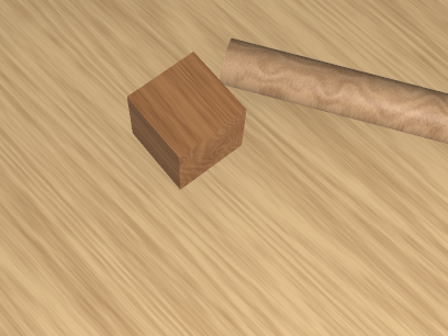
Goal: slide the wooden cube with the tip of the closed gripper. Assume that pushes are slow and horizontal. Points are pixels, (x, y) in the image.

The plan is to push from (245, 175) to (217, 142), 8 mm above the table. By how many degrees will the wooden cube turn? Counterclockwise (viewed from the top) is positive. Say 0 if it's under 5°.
24
